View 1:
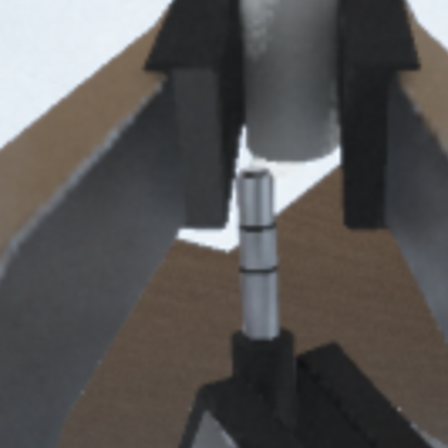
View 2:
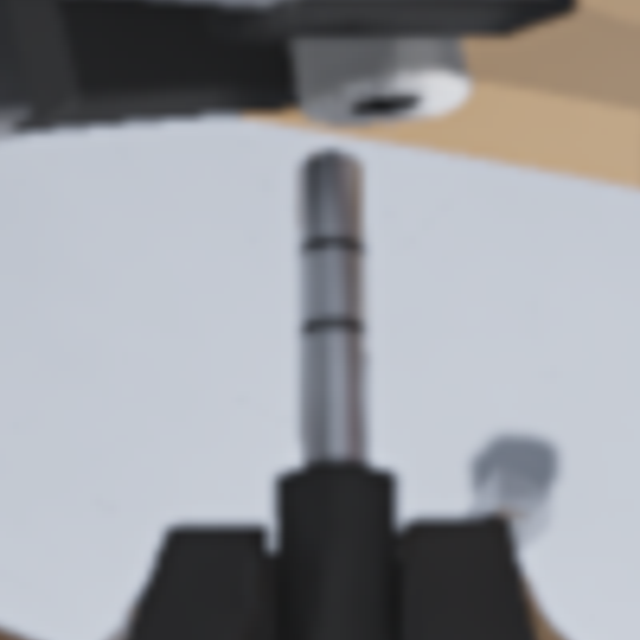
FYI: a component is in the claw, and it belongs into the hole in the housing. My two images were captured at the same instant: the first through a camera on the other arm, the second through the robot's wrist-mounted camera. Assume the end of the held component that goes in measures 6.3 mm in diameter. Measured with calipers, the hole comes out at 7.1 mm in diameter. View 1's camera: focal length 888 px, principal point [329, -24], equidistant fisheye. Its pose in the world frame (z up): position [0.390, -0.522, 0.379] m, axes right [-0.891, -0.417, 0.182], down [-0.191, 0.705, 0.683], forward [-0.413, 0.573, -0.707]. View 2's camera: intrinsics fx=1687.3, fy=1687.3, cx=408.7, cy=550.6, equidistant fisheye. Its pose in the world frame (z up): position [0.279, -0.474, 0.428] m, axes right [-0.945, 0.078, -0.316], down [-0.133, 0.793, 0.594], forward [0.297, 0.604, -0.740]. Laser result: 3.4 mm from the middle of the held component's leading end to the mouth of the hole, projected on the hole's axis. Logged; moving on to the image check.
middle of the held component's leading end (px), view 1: [254, 168]
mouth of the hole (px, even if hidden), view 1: [292, 146]
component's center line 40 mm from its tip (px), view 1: [265, 388]
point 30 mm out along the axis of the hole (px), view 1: [297, 300]
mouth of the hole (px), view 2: [387, 104]
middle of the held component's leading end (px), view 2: [329, 157]
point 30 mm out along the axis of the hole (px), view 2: [439, 431]
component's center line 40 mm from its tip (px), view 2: [339, 591]
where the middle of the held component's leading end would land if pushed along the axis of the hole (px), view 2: [324, 122]
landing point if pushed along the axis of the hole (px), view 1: [253, 149]

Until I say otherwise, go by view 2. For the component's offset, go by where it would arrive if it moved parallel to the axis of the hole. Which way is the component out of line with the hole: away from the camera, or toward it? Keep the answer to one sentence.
It is out of line away from the camera.

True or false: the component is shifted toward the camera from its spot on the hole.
False

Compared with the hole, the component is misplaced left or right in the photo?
Left

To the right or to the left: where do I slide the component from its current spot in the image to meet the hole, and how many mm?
To the right, 5.9 mm

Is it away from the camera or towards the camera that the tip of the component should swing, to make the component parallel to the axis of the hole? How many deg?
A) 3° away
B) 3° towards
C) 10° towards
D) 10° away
C

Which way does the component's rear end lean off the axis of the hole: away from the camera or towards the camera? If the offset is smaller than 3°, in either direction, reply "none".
towards

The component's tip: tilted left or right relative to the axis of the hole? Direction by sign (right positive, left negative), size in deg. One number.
7

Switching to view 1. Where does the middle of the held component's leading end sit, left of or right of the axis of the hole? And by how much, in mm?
left, 6.5 mm
